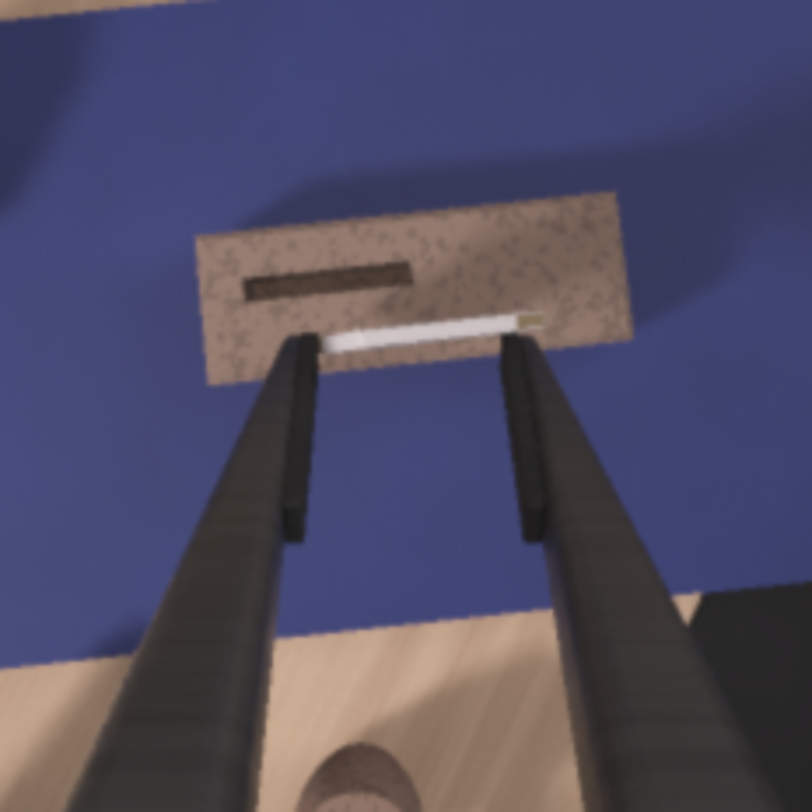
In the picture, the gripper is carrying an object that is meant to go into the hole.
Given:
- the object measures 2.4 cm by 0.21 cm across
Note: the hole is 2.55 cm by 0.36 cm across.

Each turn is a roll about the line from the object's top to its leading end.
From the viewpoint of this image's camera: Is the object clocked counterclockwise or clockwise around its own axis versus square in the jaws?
Counterclockwise

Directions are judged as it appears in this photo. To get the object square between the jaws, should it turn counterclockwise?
No

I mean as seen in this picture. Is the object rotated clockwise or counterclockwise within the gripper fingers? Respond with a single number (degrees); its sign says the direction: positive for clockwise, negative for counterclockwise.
-6.8

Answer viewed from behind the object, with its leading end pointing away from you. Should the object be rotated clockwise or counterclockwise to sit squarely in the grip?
Clockwise
